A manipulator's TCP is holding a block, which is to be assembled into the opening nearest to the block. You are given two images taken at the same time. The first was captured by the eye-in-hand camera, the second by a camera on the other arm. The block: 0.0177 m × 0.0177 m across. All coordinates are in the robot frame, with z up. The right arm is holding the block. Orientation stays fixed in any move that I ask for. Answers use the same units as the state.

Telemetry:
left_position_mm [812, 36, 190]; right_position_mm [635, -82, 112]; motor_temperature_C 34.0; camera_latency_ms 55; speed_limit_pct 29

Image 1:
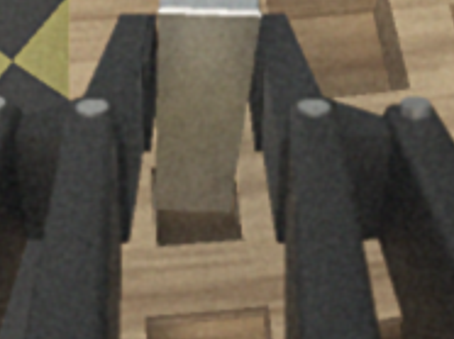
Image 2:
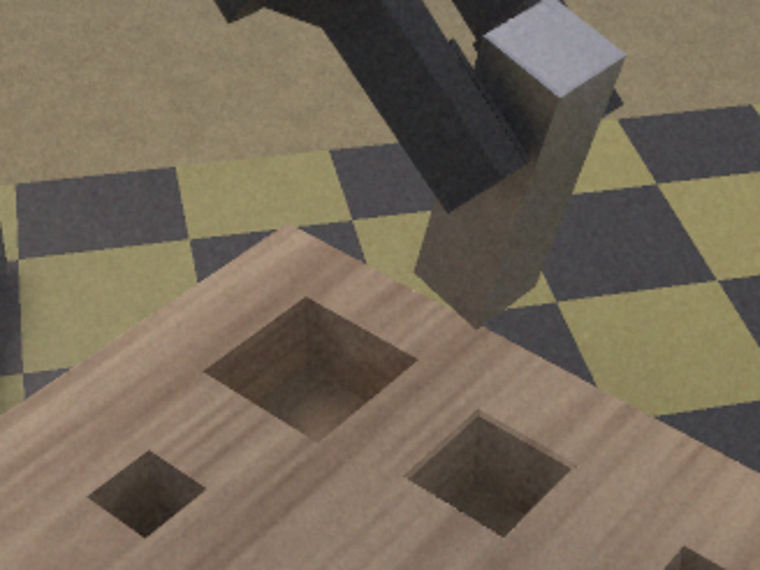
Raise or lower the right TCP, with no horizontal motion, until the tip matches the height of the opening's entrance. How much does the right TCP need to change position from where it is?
[0, 0, -47]
